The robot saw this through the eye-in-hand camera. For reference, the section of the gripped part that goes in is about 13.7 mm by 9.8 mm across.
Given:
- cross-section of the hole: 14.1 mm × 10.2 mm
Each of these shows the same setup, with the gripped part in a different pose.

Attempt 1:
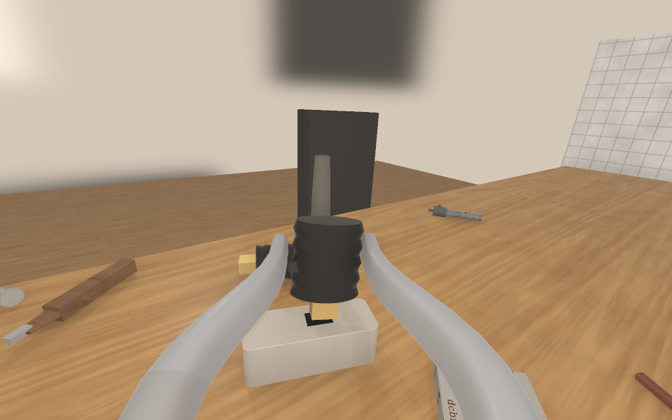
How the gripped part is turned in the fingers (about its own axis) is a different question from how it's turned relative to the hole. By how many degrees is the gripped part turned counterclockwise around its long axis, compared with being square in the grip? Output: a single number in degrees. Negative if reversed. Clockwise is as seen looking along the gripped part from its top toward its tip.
9

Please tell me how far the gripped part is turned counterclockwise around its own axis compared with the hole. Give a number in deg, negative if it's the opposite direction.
-3

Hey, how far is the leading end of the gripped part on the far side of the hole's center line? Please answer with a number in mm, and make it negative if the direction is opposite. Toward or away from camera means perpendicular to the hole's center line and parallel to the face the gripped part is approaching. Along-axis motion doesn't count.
-4

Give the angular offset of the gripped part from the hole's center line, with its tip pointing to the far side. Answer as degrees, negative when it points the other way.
-11

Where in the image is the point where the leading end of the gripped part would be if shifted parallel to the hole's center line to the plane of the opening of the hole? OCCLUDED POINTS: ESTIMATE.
(322,323)

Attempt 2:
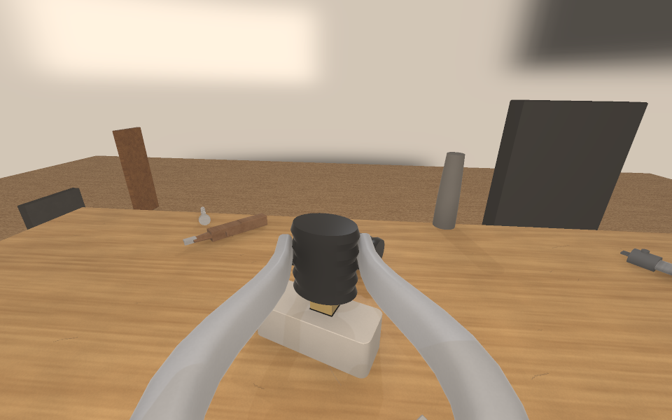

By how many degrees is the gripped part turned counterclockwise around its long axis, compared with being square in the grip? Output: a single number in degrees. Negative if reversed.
-28

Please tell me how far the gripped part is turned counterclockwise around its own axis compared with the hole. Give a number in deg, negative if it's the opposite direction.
0

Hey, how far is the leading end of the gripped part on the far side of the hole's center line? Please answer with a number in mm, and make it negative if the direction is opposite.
0

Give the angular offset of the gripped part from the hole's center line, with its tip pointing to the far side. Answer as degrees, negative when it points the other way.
0

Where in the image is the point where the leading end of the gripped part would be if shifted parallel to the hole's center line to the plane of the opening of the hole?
(324,306)

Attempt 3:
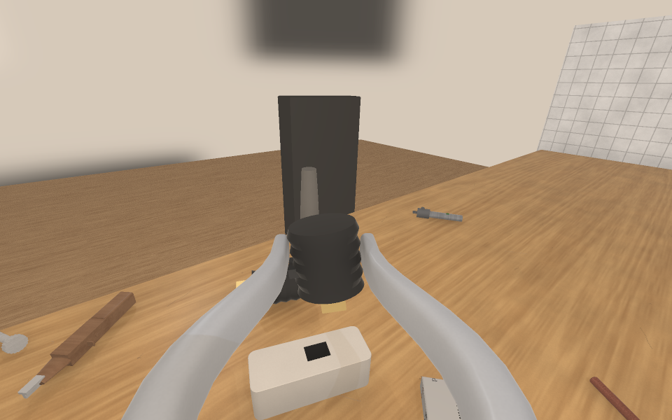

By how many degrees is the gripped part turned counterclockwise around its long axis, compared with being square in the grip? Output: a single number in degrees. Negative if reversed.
1

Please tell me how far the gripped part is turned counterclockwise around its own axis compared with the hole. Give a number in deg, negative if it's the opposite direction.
-14

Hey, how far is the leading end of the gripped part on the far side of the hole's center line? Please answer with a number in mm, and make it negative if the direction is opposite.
0

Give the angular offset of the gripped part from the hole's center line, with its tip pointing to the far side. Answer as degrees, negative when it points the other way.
-2

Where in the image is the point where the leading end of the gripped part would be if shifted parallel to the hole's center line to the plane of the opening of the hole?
(332,350)

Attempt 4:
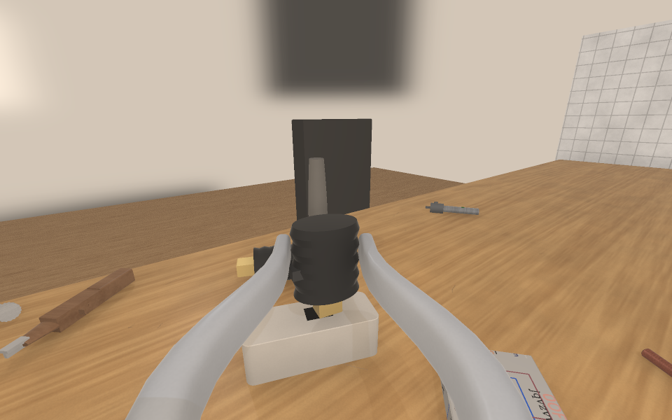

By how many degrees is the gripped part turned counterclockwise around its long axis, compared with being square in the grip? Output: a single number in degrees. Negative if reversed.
22

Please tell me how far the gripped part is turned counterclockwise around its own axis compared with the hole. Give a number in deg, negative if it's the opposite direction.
9

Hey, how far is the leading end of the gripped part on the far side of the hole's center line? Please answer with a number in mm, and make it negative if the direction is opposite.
1

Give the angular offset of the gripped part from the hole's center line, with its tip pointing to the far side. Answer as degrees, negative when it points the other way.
-1

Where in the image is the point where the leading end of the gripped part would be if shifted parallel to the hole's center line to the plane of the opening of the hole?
(327,310)

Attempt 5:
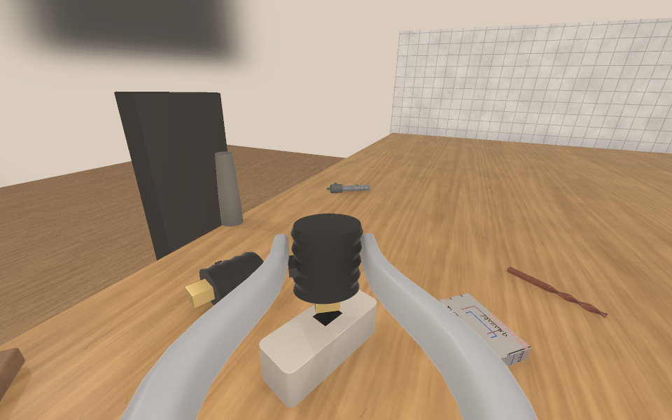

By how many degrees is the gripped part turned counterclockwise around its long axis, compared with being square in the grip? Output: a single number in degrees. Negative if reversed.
8

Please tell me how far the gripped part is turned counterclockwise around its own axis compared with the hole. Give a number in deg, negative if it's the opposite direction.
-35

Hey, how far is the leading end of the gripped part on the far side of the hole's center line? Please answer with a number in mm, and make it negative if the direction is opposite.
-2

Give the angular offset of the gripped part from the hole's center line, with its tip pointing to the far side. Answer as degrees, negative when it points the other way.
0

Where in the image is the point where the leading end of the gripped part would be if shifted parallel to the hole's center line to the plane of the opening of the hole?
(326,316)

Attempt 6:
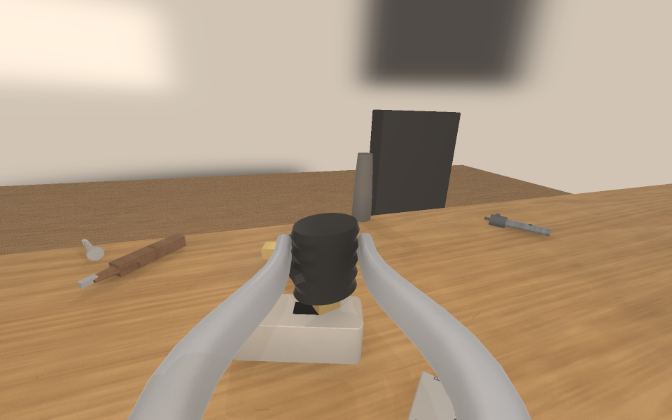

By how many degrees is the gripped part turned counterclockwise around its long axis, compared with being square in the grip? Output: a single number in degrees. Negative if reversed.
27

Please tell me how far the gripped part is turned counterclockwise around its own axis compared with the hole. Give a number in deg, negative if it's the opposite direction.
31

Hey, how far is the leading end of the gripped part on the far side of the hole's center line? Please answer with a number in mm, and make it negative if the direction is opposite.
0

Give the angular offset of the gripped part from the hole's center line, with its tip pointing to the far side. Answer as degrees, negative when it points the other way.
2

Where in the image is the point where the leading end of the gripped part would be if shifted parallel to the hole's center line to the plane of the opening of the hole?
(325,307)

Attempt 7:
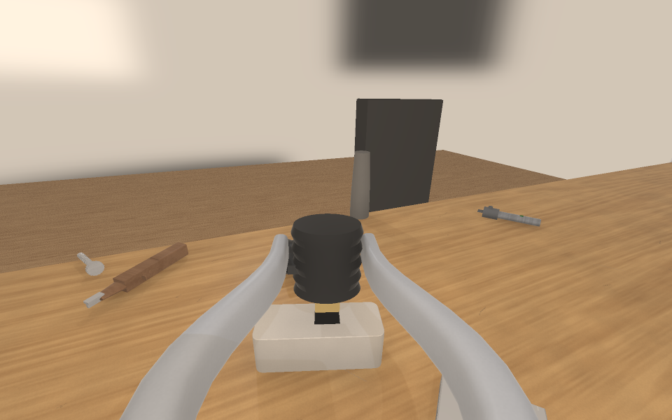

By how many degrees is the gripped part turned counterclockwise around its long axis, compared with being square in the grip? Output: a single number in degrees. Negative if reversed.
0

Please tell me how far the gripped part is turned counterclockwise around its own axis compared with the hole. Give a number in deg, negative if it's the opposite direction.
0

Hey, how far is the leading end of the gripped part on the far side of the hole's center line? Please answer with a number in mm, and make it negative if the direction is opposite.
0

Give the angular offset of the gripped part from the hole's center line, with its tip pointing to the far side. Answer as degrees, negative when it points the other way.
0

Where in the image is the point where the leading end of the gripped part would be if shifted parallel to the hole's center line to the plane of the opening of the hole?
(327,317)

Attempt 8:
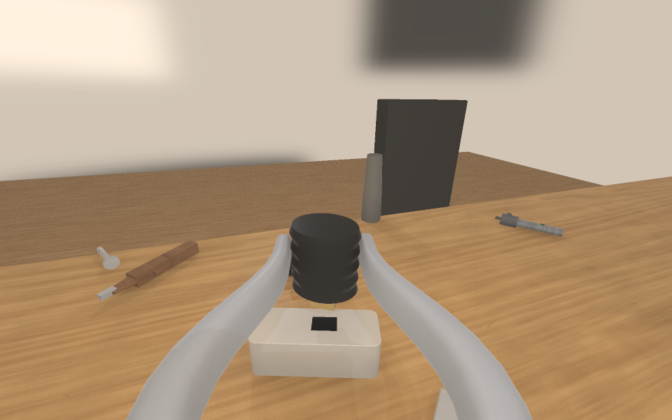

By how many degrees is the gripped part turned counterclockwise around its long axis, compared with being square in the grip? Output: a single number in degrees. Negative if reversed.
-15

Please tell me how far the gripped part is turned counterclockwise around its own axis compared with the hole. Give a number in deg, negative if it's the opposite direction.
-11

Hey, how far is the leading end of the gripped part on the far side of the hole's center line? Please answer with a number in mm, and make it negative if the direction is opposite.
6

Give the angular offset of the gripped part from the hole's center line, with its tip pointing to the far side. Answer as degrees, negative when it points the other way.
5

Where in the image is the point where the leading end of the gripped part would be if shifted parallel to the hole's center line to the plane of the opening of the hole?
(324,316)
